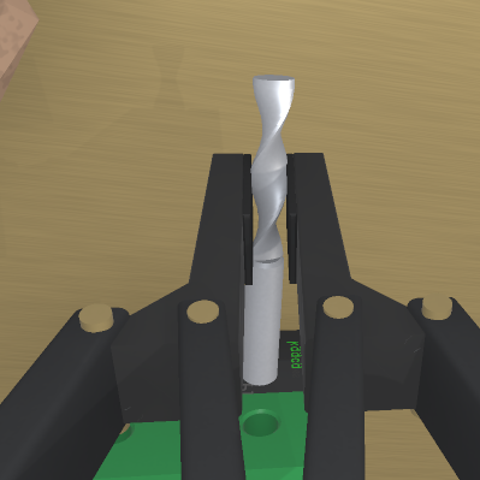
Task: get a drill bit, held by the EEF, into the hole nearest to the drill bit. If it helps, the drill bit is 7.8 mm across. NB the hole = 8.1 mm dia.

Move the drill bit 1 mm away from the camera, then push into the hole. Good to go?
Not yet. Swing the drill bit's back end 3° left, pivoting on its leading end. Then make that move, and guide it straight in.

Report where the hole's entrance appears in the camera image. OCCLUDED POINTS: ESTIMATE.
(260, 422)

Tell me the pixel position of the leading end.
(259, 377)

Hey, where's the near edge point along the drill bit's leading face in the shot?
(259, 385)

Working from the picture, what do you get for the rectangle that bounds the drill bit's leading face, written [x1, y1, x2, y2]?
[245, 368, 273, 385]

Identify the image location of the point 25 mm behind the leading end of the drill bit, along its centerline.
(264, 280)

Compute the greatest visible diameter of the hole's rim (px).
35

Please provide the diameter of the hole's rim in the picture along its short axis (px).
23

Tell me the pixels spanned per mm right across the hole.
4.4

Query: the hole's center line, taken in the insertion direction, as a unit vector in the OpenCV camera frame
[-0.05, 0.89, 0.46]

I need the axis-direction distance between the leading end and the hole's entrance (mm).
14

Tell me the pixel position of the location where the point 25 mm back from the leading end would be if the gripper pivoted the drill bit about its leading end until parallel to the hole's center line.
(256, 280)

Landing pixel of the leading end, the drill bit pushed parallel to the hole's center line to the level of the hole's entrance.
(260, 424)
